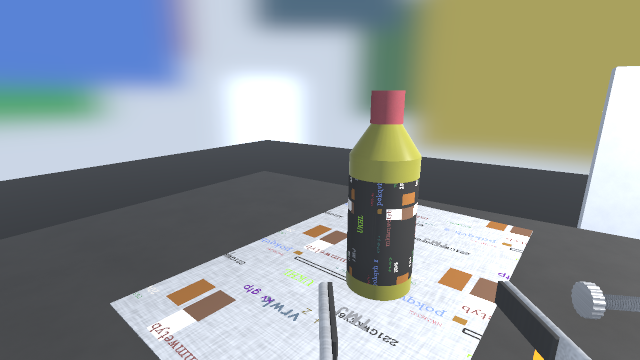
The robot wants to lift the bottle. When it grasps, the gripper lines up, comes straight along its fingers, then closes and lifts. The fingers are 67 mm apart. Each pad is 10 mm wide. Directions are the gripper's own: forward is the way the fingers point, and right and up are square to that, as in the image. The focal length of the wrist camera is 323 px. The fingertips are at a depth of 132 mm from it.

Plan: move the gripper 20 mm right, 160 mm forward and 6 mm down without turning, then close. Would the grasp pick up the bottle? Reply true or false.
true

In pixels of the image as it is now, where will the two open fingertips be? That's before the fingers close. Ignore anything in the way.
(345, 191) and (420, 191)
